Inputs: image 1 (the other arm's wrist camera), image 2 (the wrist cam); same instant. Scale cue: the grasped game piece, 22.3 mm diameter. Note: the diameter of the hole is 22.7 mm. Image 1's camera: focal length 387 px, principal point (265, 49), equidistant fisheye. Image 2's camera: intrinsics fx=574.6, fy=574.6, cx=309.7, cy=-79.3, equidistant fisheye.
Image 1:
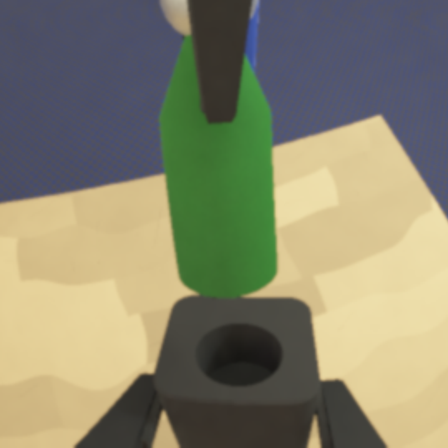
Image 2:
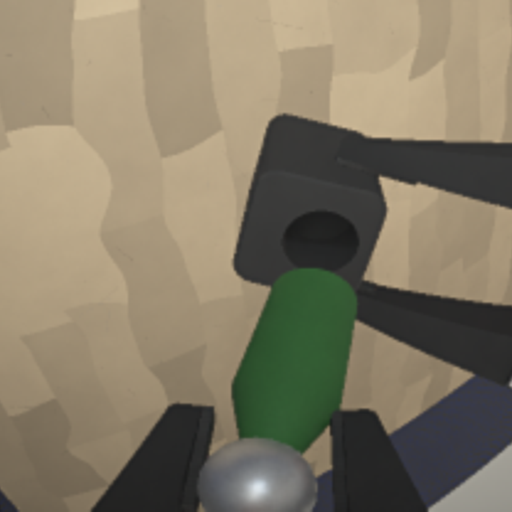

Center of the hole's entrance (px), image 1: (239, 353)
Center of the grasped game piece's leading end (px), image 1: (228, 271)
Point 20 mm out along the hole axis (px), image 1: (235, 304)
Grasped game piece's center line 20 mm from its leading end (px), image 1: (220, 191)
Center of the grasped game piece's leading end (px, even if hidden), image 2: (313, 301)
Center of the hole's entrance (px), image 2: (320, 242)
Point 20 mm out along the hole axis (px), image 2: (322, 279)
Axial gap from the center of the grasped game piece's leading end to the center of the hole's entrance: 29 mm
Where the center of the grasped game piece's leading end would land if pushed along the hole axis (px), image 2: (312, 245)
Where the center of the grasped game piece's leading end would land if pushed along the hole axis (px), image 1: (233, 347)

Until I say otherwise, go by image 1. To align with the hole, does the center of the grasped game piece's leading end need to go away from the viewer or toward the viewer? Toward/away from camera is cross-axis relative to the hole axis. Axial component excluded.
Toward

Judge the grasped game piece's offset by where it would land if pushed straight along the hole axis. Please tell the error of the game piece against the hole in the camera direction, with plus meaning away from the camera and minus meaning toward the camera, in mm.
+2 mm

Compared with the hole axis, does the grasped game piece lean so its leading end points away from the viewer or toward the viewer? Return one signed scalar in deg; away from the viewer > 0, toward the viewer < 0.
-9

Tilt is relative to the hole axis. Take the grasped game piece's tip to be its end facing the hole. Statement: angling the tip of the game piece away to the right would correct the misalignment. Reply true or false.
false

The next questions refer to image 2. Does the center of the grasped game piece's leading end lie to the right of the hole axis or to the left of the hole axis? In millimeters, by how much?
2 mm left

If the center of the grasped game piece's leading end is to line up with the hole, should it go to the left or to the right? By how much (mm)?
2 mm right
